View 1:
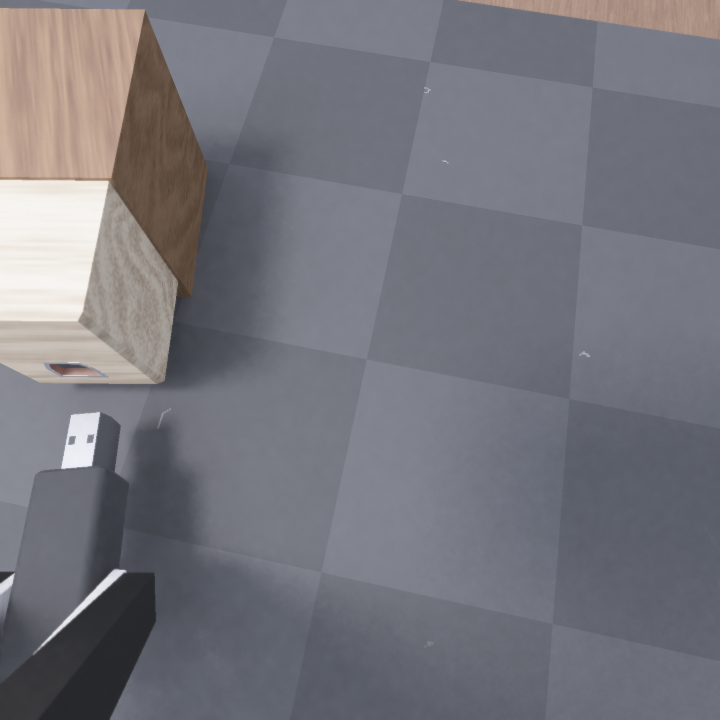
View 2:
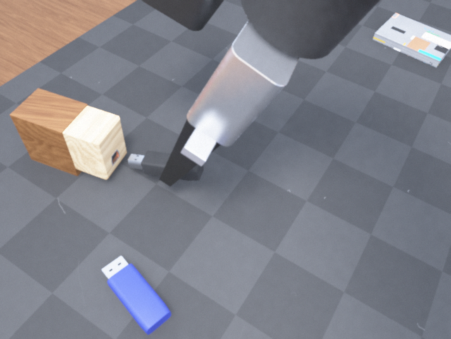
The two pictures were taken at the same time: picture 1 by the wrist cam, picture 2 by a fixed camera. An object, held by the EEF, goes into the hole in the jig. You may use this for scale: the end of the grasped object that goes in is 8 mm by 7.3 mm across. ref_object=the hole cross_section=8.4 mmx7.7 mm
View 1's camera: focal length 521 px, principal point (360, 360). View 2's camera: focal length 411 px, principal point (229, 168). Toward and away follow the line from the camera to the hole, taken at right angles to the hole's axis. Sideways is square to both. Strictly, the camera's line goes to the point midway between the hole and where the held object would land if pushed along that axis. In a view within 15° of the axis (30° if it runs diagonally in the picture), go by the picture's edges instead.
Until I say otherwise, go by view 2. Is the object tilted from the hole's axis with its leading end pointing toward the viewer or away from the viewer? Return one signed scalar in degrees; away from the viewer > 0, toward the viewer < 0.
4

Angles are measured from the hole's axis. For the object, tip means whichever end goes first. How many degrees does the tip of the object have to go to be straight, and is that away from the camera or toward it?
4°, toward the camera

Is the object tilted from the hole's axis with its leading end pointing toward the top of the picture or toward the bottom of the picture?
Down

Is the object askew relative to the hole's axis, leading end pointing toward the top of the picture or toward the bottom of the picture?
Down

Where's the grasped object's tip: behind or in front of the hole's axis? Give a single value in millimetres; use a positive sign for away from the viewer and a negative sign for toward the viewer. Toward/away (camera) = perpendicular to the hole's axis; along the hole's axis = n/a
5.2

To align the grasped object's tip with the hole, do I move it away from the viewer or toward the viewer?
Toward

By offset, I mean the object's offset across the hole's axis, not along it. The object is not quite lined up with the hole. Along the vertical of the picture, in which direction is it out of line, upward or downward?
Upward

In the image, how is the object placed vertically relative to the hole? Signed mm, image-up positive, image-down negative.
+1.6 mm

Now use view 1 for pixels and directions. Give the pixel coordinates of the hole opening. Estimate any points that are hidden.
(73, 370)

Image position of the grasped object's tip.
(94, 419)

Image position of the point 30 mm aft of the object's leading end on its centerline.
(68, 576)

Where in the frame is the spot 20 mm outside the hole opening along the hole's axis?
(53, 468)

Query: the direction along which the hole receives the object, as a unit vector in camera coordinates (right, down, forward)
[0.01, -0.94, 0.33]

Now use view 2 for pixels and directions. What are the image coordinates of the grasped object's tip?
(130, 160)

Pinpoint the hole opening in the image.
(115, 157)

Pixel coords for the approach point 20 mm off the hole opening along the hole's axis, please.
(140, 165)

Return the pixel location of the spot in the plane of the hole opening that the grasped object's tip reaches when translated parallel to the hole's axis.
(119, 156)

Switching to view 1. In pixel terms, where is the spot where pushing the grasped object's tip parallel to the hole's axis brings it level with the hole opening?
(102, 375)

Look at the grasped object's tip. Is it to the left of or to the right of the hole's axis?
Right
